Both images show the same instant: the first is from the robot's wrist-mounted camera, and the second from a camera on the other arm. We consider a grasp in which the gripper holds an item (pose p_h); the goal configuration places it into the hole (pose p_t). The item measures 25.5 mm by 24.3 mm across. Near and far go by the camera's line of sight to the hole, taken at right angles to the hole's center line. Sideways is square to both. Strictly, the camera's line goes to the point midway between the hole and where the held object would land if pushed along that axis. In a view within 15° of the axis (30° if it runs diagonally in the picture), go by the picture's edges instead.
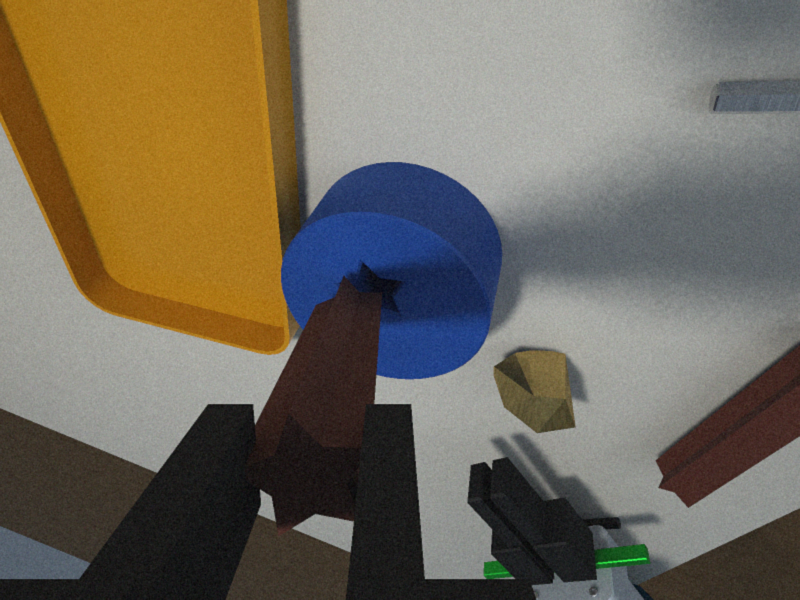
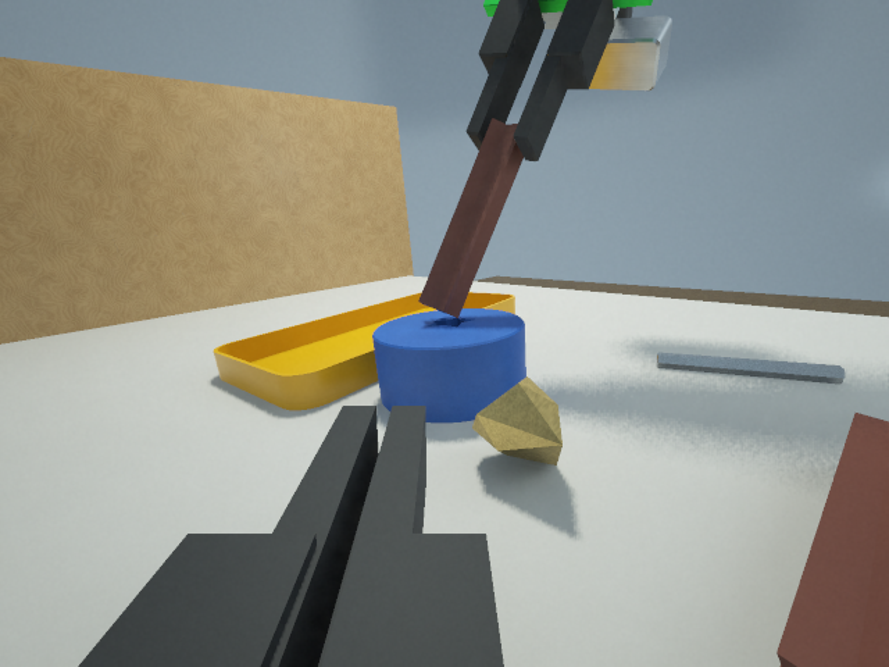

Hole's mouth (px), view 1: [371, 292]
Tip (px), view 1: [351, 309]
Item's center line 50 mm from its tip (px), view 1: [338, 358]
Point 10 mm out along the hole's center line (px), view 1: [363, 309]
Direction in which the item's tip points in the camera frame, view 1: [0.00, -0.28, 0.96]
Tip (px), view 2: [436, 309]
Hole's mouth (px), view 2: [449, 321]
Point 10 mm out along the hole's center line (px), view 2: [448, 304]
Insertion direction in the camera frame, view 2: [0.08, 0.96, 0.27]
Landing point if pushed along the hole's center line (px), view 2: [437, 321]
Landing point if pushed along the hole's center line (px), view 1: [357, 296]
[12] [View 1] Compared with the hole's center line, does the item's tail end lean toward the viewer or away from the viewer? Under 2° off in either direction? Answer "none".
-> Toward
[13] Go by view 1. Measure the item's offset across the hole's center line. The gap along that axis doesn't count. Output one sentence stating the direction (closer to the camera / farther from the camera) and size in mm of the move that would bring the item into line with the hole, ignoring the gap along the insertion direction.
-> Move it 5.4 mm closer to the camera.
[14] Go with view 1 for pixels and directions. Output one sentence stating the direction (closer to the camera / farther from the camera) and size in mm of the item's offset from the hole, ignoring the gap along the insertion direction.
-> The item is 5.4 mm farther from the camera.
